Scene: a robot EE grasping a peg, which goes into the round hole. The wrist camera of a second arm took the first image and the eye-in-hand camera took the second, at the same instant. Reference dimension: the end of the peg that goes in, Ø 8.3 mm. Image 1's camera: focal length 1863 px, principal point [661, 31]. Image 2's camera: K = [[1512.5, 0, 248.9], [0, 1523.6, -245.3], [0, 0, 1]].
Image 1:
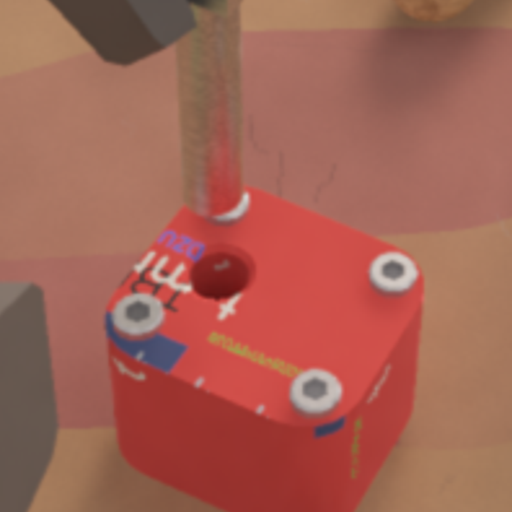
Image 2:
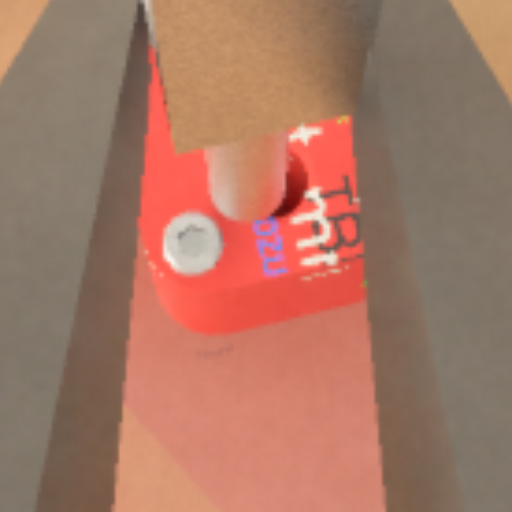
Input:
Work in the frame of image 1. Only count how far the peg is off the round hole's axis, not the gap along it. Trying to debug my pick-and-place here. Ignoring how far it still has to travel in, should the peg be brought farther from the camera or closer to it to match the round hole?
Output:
Closer
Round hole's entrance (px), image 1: [219, 272]
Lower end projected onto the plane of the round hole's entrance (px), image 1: [215, 247]
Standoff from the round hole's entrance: 11 mm
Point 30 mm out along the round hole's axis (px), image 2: [275, 100]
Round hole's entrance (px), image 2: [271, 179]
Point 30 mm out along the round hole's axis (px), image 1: [214, 129]
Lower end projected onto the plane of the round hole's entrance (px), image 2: [247, 209]
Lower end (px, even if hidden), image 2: [247, 184]
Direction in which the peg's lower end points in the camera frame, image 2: [0.00, 0.50, 0.87]
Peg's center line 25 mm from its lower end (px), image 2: [246, 116]
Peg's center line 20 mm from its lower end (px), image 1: [210, 98]
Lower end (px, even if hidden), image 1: [213, 197]
